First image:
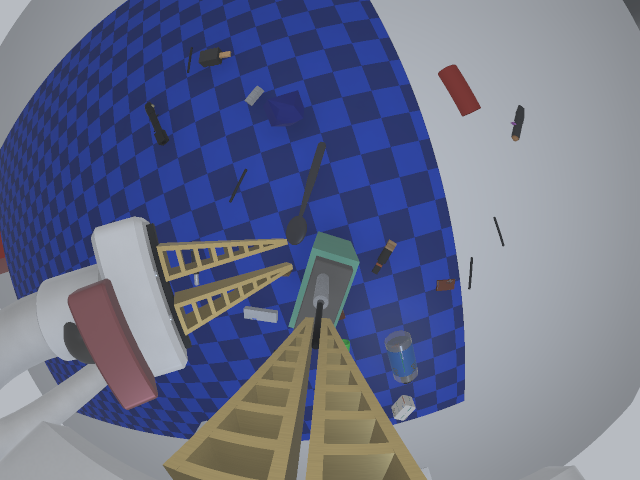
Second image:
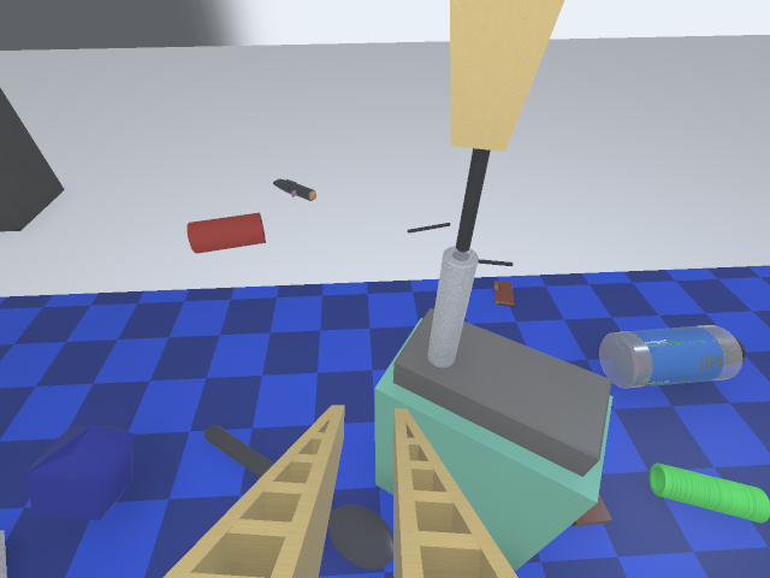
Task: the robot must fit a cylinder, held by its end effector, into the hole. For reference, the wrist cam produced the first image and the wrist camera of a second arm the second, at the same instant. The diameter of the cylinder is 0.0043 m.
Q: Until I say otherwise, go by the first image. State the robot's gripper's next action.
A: It's lined up and straight, so guide it straight in.
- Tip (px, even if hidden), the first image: (320, 304)
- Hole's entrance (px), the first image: (320, 302)
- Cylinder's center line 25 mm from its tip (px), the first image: (318, 321)
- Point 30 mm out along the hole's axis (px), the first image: (318, 323)
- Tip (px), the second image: (462, 249)
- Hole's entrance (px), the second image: (460, 255)
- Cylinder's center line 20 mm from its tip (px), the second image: (473, 190)
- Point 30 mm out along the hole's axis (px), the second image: (478, 164)
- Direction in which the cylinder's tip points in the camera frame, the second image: [0.01, 0.72, 0.69]
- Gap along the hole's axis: 3 mm
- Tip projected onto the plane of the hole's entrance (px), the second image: (460, 256)
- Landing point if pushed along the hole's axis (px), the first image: (320, 303)
